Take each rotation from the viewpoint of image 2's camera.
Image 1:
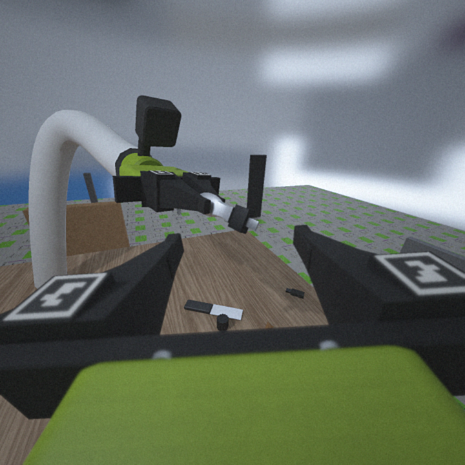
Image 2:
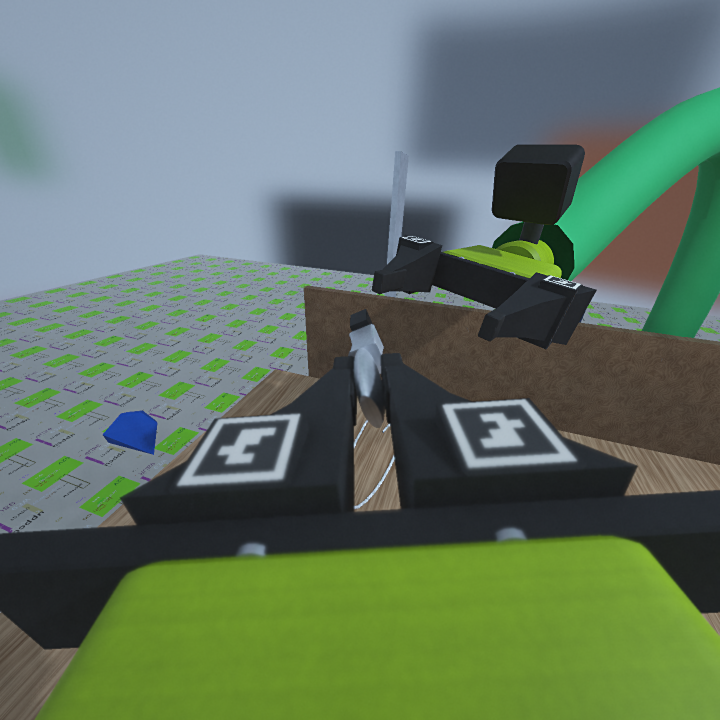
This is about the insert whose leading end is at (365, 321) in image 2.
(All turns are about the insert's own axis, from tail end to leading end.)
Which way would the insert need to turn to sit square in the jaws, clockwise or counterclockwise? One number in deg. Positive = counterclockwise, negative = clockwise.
-19
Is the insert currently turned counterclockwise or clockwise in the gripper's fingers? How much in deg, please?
19° counterclockwise
